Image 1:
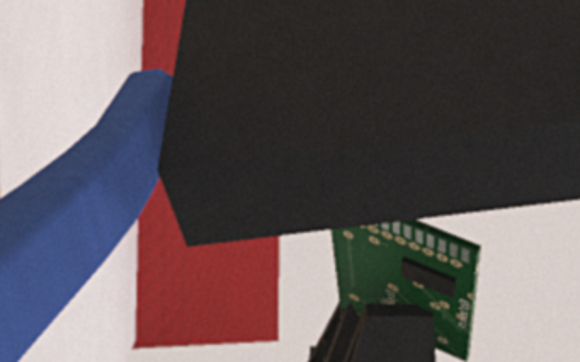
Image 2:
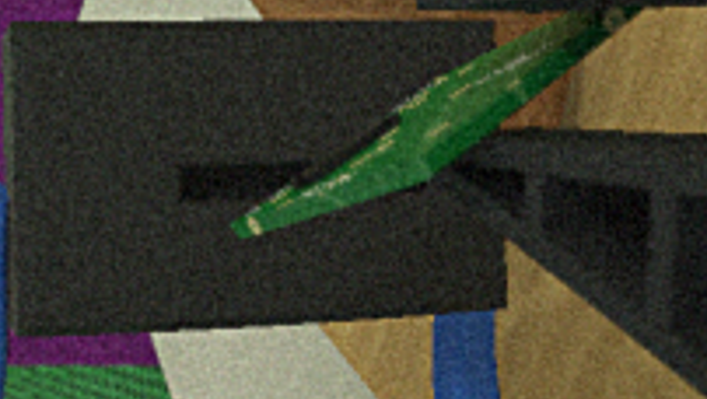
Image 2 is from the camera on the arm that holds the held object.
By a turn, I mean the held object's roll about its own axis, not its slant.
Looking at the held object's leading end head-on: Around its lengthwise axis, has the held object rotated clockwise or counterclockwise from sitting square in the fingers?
Clockwise
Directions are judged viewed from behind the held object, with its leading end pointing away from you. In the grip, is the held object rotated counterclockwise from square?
Yes
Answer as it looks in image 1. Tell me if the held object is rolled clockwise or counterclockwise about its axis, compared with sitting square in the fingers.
Clockwise
